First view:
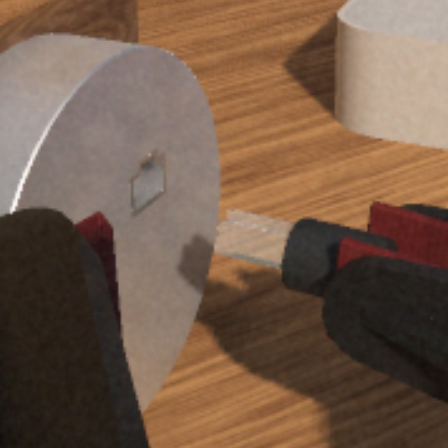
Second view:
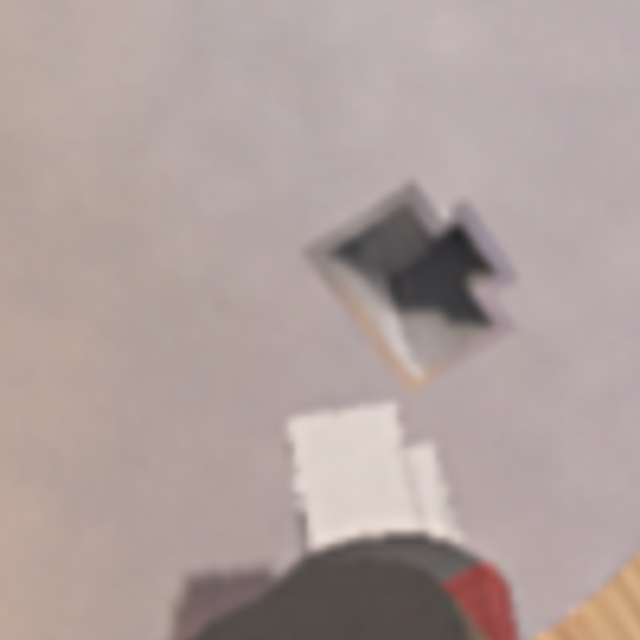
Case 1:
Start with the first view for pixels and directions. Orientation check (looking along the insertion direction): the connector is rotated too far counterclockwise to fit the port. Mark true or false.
False

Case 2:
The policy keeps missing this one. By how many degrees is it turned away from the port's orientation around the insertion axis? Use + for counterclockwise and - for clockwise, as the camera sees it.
-27°

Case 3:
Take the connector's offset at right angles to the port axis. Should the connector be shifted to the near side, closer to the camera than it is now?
Yes

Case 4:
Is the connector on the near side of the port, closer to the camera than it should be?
No

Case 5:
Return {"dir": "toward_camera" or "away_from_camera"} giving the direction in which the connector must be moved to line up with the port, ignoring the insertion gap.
{"dir": "toward_camera"}

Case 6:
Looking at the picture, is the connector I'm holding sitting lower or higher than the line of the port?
lower

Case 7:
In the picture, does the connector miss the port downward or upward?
It misses downward in the picture.

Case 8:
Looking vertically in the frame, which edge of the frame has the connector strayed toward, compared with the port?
The bottom edge
